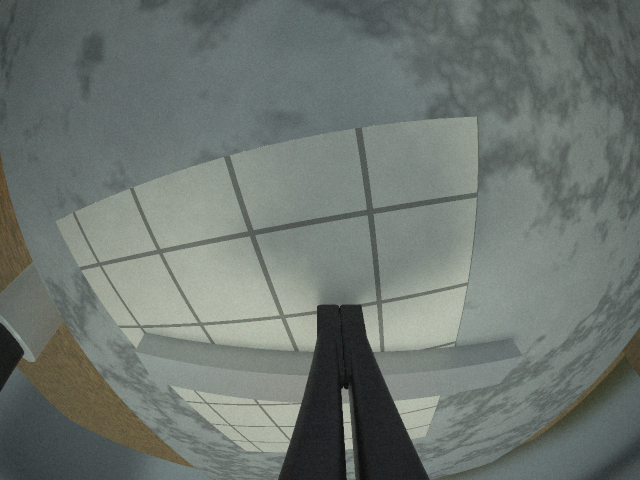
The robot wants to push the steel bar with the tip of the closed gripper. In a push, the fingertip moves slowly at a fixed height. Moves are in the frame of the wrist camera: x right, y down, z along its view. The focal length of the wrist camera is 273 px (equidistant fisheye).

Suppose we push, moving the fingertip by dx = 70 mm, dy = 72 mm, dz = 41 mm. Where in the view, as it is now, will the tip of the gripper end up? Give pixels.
(430, 387)

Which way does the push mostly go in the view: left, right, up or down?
right

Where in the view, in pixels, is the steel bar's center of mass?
(338, 379)

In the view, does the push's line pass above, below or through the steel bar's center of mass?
Above it

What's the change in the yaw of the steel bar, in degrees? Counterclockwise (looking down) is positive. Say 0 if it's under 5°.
-17
